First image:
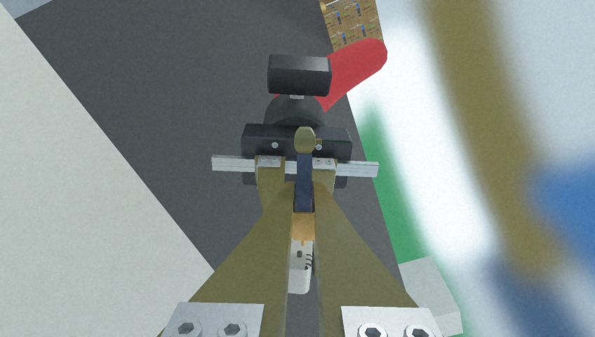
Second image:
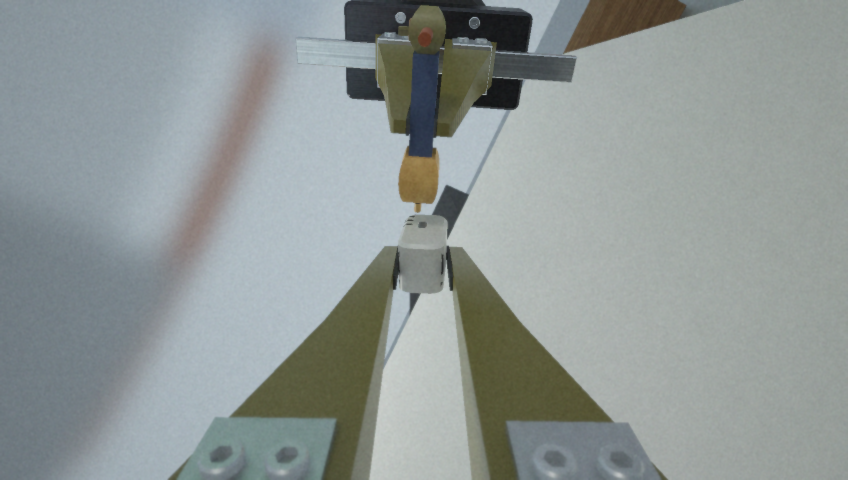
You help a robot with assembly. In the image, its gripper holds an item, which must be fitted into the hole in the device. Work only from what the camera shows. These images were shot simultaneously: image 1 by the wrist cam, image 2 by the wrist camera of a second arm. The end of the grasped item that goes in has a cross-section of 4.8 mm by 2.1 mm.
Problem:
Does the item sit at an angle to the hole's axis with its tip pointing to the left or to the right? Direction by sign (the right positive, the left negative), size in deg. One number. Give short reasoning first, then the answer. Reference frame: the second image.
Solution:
Tip at (417, 209)
50 mm back along its center line: (427, 34)
If it were straight, that would be at (417, 33)
The difference has a component of 10.2 px to the right
At about 3.84 px/mm, that's 10.2 / 3.84 = 2.7 mm
Its tail end leans asin(2.7 / 50) = 3° that way, so its tip points to the left
Answer: -3

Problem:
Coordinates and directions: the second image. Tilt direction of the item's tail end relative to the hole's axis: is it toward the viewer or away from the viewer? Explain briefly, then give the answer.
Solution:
If it were straight, the item would be seen about 69° from end-on
It's seen about 63° from end-on
Its tail end leans 69 - 63 = 6° toward the viewer, so its tip points away from the viewer
Answer: toward
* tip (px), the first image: (303, 243)
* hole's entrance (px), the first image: (299, 253)
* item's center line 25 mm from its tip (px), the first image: (303, 195)
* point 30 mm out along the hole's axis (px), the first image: (303, 200)
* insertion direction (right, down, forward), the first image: [-0.06, 0.91, 0.42]
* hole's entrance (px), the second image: (422, 224)
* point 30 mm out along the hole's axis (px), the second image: (422, 129)
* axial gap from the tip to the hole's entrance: 5.6 mm
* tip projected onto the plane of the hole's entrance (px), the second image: (417, 225)
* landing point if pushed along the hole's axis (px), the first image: (302, 252)
